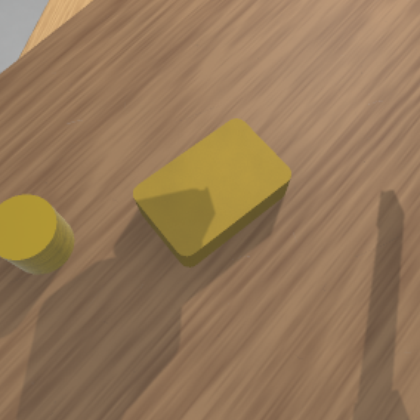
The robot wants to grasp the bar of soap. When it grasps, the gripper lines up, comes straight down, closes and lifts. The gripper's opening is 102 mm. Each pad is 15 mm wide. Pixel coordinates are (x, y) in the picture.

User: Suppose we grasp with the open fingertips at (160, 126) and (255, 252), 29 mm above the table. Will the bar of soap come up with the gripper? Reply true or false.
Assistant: false
